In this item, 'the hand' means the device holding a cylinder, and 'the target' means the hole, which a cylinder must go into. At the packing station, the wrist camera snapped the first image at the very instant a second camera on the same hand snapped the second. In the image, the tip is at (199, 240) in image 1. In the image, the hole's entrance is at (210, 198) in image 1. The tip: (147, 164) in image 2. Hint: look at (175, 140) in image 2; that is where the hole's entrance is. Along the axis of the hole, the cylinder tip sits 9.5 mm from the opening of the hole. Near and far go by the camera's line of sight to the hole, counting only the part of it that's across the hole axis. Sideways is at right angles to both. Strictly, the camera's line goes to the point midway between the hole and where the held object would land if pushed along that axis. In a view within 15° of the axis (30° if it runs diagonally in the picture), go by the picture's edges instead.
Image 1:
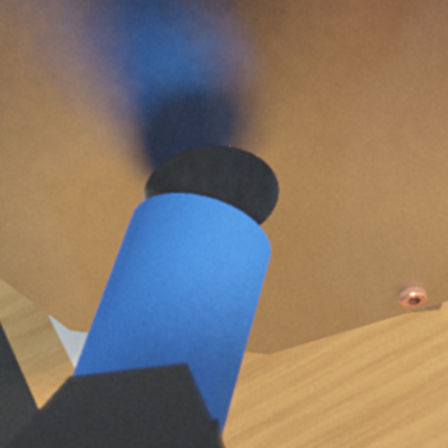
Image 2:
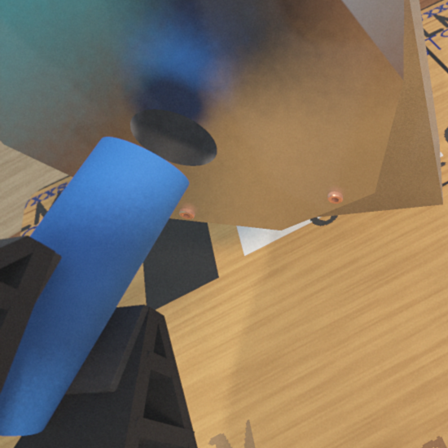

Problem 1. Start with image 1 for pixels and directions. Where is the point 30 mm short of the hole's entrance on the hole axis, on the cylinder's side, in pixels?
(222, 390)
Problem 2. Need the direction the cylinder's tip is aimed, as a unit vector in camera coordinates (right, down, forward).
[0.30, -0.88, 0.38]
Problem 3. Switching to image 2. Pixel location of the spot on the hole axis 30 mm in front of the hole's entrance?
(127, 251)
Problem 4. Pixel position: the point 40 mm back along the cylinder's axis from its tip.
(27, 345)
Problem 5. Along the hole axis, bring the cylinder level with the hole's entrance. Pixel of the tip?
(161, 132)
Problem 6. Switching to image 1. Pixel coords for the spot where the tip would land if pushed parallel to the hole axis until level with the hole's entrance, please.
(196, 186)
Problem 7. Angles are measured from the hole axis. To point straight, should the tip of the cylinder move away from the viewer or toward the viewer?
away
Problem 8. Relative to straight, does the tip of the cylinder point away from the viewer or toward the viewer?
toward
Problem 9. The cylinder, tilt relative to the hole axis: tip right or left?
Right
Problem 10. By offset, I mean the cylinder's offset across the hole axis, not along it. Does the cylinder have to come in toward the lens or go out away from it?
out
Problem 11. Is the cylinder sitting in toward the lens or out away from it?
in
